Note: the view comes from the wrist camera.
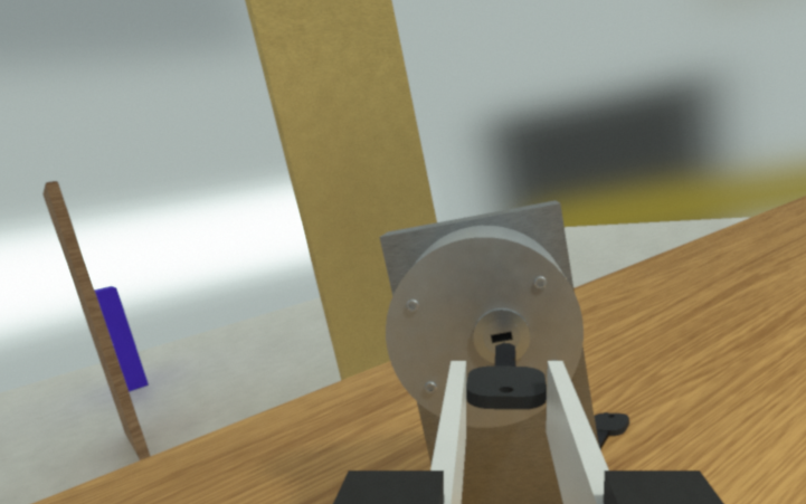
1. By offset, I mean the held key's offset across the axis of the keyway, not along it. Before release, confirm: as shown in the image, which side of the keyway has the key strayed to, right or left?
Right
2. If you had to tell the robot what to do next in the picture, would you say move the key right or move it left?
I'd say move it left.
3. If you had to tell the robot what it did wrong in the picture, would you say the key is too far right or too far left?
I'd say it's too far right.
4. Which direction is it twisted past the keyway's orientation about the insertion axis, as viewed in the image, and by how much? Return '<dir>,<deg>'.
clockwise,11
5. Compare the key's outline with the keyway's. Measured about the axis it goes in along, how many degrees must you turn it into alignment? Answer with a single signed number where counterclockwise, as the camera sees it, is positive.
+11 degrees
